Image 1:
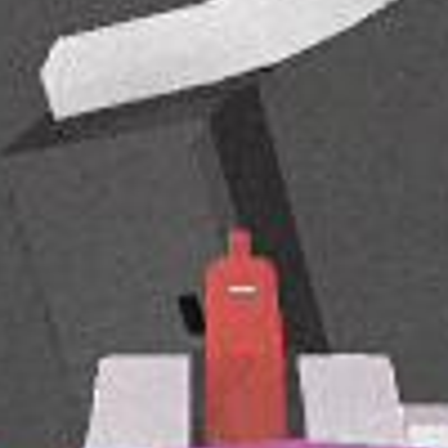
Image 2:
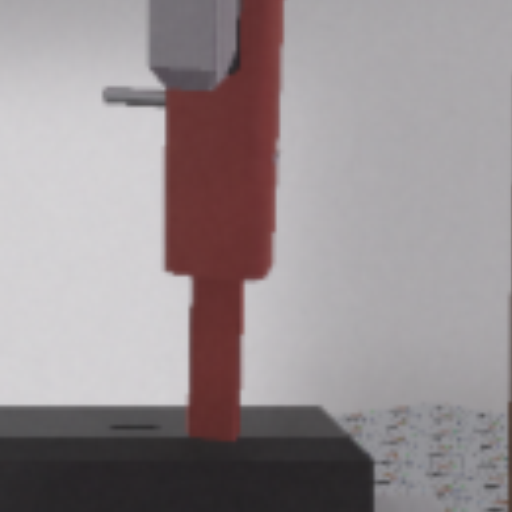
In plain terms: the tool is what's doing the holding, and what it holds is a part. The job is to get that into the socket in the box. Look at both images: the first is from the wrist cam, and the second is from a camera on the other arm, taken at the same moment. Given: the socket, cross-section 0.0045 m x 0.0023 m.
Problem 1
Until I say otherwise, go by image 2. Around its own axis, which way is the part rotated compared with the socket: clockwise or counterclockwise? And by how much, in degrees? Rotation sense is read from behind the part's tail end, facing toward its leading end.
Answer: Unclear from this view: probably between 29 degrees clockwise and 1 degree clockwise. I'd look again from closer, or from another side.
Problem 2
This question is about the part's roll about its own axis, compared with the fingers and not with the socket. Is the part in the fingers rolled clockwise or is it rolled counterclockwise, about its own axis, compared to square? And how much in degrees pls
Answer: Hard to tell from this view: somewhere between 24 degrees clockwise and 4 degrees counterclockwise. A closer look or another angle would help.
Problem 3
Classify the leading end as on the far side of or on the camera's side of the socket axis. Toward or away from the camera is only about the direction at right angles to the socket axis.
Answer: camera's side
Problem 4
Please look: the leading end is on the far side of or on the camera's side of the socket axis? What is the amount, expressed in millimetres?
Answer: 7 mm to the camera's side
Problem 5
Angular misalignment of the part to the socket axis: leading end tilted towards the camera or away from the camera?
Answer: away
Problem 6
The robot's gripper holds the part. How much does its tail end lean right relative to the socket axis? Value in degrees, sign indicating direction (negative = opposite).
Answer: 1
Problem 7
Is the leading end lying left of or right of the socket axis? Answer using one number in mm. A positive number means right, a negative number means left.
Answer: 7
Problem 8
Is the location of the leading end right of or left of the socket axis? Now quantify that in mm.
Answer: 7 mm right
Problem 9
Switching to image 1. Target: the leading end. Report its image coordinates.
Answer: (238, 249)
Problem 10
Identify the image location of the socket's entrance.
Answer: (192, 315)
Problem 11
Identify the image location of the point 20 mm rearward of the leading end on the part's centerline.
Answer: (242, 320)
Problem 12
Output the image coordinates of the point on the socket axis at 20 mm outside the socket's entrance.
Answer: (127, 405)
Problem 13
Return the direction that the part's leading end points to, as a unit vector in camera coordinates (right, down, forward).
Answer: [0.00, -0.25, 0.97]
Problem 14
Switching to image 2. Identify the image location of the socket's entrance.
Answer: (133, 428)
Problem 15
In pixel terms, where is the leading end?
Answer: (213, 434)
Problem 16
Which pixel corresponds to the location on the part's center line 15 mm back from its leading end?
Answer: (218, 261)
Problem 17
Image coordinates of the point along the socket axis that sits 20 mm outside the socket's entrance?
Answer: (133, 195)
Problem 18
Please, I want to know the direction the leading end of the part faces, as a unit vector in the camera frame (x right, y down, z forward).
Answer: [0.00, 0.93, 0.36]
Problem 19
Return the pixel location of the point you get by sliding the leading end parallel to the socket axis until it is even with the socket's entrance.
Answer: (213, 440)
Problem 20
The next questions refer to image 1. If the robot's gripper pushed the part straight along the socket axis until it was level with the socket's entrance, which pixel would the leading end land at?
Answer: (240, 247)
